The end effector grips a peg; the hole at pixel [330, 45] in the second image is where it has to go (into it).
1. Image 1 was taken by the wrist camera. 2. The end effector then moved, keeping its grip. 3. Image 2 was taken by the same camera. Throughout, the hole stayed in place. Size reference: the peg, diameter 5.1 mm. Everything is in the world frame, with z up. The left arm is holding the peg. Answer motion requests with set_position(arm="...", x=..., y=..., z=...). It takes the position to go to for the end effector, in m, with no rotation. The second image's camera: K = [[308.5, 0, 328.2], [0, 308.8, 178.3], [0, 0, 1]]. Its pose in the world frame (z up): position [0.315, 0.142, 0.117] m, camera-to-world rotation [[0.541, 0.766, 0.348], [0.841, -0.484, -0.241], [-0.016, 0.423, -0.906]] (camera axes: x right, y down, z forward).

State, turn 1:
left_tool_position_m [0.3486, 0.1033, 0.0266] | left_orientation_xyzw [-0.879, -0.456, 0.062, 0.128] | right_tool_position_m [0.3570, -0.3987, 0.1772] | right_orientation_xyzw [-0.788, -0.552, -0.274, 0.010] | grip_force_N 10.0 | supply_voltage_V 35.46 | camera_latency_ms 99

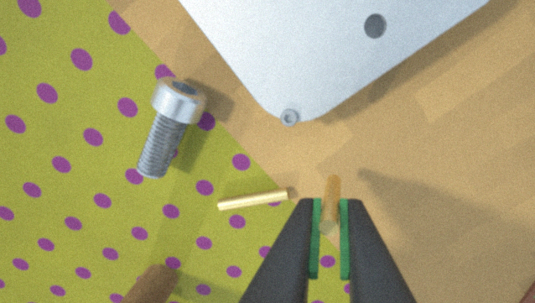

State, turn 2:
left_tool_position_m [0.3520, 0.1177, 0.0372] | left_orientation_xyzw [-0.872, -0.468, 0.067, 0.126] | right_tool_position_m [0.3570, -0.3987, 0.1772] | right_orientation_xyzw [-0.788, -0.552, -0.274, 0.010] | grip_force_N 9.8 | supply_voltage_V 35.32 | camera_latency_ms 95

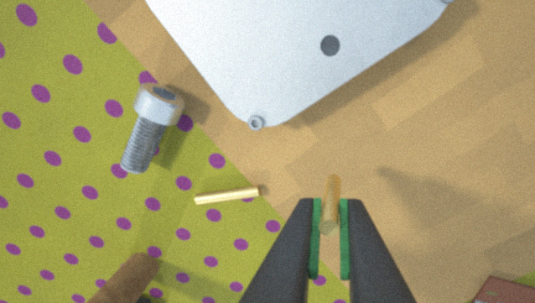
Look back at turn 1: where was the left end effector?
[0.3486, 0.1033, 0.0266]
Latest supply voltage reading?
35.32 V
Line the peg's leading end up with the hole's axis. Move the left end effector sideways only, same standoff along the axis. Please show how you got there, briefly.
Now at [0.3520, 0.1177, 0.0372]
Move by [-0.0360, 0.0215, 0.0000]
x: 0.3520 - 0.0360 = 0.3160
y: 0.1177 + 0.0215 = 0.1392
z: 0.0372 + 0.0000 = 0.0372
Final answer: set_position(arm="left", x=0.3160, y=0.1392, z=0.0372)
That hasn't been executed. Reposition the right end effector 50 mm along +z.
set_position(arm="right", x=0.3570, y=-0.3987, z=0.2272)
